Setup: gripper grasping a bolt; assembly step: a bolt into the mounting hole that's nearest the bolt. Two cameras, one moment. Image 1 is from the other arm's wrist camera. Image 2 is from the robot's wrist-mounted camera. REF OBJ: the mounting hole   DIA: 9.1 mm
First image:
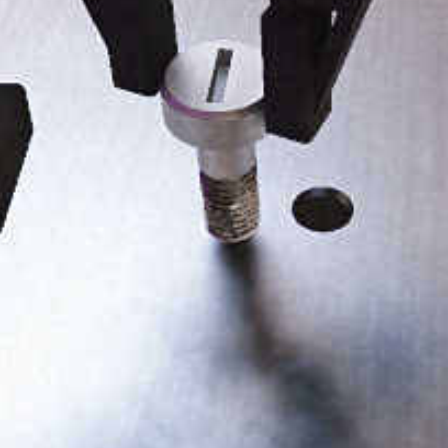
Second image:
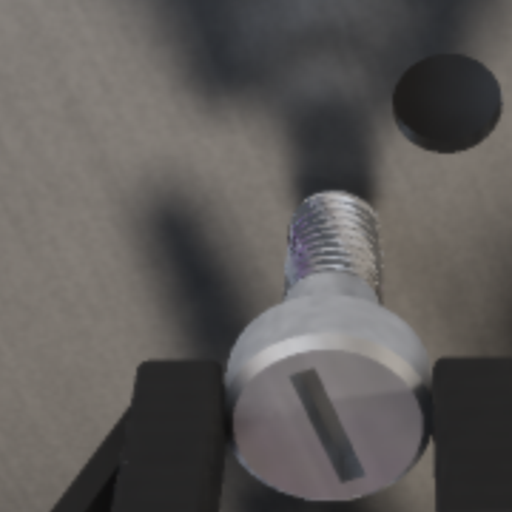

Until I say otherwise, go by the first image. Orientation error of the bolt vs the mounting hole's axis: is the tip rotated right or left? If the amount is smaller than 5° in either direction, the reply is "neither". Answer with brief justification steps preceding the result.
Tip at [232, 222]
20 mm back along its center line: [223, 116]
If it were straight, that would be at [226, 117]
The difference has a component of 3.1 px left
At about 7.87 px/mm, that's 3.1 / 7.87 = 0.4 mm
Its back end leans asin(0.4 / 20) = 1° that way, so its tip points right
Final answer: neither

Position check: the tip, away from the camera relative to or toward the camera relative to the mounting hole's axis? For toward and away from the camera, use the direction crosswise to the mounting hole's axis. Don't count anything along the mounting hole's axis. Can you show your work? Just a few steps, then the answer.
The first image: tip at [232, 222], mounting hole at [322, 209]
The second image: tip at [335, 230], mounting hole at [447, 104]
Let g be the gap along the axis, d the offset away from the first image's camera, and s the offset to the right in the first image
s ≈ -12.9 mm
In the first image it looks -2.1 mm out along the axis: 0.67 g + 0.74 d + 0.04 s = -2.1
In the second image it looks 9.2 mm out along the axis: 0.46 g - 0.84 d - 0.29 s = 9.2
Solving: g = 3.0 mm, d = -4.9 mm
Final answer: toward

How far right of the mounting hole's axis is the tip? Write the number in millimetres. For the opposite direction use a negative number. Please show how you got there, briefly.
Tip at [232, 222], mounting hole at [322, 209]
Gap along the axis ≈ 3.0 mm
Pushed straight in, it lands at [233, 236]
Its miss has a component of 89.9 px left
Scale that way ≈ 6.99 px/mm
Offset = 89.9 / 6.99 = 12.9 mm
Final answer: -12.9

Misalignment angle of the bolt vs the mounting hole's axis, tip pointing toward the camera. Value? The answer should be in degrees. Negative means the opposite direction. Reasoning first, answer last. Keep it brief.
Tip at [232, 222]
20 mm back along its center line: [223, 116]
If it were straight, that would be at [226, 117]
The difference has a component of 1.2 px away from the camera
At about 5.32 px/mm, that's 1.2 / 5.32 = 0.2 mm
Its back end leans asin(0.2 / 20) = 1° that way, so its tip points toward the camera
Final answer: +1
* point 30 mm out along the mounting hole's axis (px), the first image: [327, 50]
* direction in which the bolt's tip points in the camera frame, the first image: [-0.01, 0.74, 0.67]
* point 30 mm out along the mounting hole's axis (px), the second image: [471, 308]
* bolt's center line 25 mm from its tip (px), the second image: [328, 409]
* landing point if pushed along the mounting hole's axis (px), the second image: [335, 211]

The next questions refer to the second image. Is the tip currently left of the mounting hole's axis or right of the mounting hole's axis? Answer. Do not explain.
left
